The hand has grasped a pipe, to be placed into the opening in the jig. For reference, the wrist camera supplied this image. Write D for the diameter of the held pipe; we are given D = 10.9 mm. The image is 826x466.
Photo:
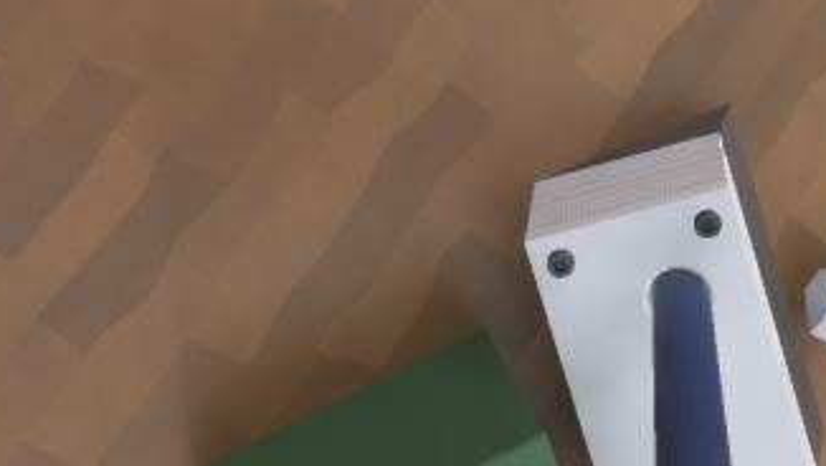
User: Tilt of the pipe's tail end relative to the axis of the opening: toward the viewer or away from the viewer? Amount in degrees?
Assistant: Toward, 4°
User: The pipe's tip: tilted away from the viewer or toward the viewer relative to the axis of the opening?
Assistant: Away
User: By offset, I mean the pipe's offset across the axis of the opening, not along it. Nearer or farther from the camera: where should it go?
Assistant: farther
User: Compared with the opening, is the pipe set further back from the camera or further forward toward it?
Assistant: Further forward
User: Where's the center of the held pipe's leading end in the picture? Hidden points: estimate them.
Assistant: (681, 305)
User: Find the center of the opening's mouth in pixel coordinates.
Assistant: (678, 299)
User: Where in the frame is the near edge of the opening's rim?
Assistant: (676, 270)
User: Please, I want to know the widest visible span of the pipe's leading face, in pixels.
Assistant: 60 px
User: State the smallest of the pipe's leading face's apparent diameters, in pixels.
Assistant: 58 px
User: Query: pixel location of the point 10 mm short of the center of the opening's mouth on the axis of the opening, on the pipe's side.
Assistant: (679, 325)
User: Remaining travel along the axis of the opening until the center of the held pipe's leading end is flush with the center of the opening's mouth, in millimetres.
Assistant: 7 mm
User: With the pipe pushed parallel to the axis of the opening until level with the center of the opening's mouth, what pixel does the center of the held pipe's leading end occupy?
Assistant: (680, 287)
